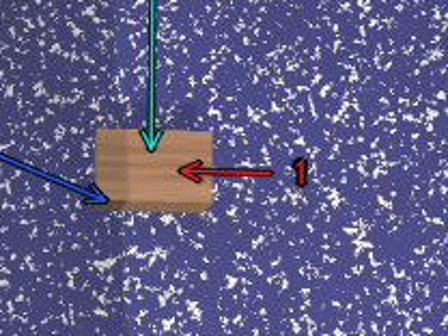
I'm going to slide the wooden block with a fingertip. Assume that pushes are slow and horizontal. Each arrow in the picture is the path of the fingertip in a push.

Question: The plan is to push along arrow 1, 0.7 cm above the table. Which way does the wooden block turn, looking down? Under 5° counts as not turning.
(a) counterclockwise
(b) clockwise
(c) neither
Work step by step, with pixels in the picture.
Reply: The push goes from [270, 173] to [181, 170].
In the picture, it goes mostly left.
The center of mass is at [151, 171].
The push's line passes through the center of mass.
Pushing left, through the center of mass, slides it with almost no turn.
Answer: c
